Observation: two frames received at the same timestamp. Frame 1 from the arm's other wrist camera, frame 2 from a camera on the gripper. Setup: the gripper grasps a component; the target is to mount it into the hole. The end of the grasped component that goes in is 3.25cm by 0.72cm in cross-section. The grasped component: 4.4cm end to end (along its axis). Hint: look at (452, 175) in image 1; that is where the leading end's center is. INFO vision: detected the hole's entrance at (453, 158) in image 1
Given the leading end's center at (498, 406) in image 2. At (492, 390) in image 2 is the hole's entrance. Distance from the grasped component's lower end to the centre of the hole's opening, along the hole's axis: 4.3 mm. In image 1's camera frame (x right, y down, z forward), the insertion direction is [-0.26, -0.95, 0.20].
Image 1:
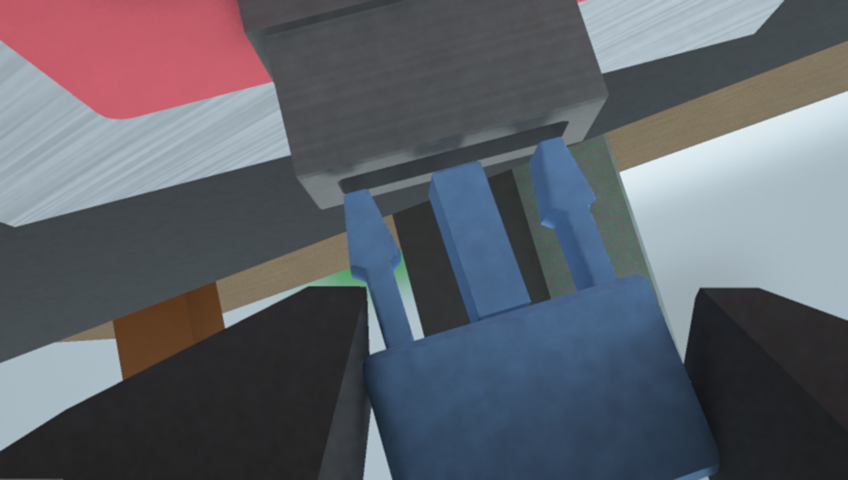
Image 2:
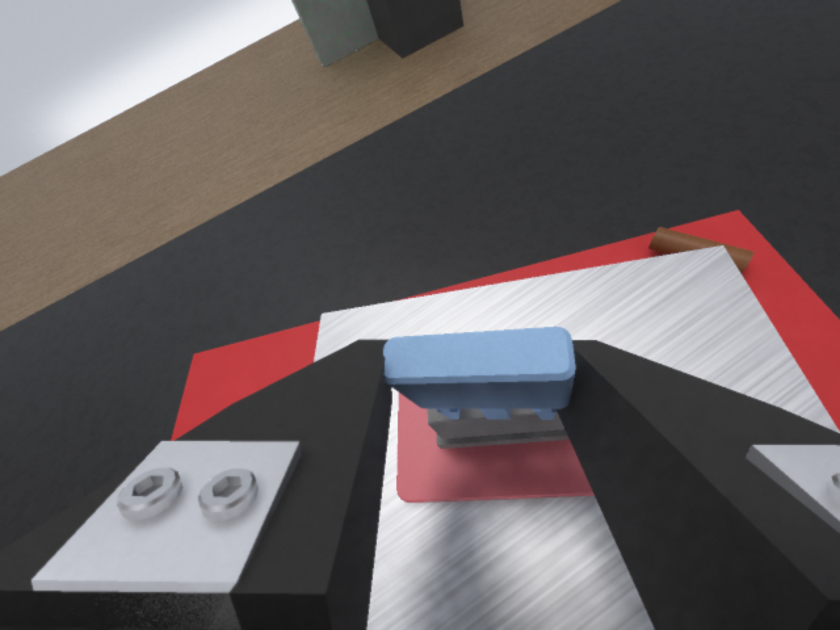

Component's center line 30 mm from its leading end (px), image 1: (529, 399)
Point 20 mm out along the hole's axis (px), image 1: (492, 293)
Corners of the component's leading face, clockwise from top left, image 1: (342, 194), (562, 136), (549, 158), (346, 214)
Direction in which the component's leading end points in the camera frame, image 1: [-0.30, -0.92, 0.27]
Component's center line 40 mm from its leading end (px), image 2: (472, 361)
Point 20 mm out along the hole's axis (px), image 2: (484, 364)
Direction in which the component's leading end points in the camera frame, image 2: [0.31, 0.44, 0.84]
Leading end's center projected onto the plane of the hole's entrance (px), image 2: (499, 411)
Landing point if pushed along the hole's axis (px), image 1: (443, 145)
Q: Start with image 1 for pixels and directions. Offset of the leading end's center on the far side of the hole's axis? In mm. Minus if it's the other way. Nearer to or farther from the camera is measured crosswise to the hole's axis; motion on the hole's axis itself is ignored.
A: -7
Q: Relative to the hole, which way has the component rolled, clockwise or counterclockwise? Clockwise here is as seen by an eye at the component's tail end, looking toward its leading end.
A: Clockwise
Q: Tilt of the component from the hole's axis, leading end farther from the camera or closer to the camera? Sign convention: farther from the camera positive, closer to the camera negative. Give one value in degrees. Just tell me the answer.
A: 4
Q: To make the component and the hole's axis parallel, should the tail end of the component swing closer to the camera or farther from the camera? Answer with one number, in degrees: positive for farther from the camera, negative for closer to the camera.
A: 4
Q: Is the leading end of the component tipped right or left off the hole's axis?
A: Left
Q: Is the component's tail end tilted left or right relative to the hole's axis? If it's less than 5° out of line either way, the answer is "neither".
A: neither
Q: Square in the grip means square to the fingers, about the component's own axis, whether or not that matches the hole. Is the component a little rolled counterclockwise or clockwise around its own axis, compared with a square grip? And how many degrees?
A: Clockwise, 4°
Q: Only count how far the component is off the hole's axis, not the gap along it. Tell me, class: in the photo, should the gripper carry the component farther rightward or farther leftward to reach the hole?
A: It should carry it farther rightward.
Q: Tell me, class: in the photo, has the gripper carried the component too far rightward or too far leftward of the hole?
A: It has carried it too far leftward.
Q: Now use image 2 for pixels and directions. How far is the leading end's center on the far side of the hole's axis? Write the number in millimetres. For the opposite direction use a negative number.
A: -7
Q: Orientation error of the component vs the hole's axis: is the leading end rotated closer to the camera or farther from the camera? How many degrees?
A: Farther, 4°
